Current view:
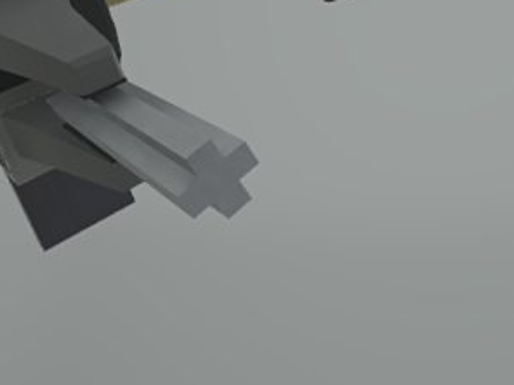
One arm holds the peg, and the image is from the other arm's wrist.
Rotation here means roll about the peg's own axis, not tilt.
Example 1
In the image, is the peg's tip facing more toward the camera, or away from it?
Toward
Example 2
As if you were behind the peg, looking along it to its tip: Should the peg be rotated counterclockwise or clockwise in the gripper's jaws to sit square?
Counterclockwise
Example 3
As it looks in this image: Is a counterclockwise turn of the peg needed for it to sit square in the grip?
No
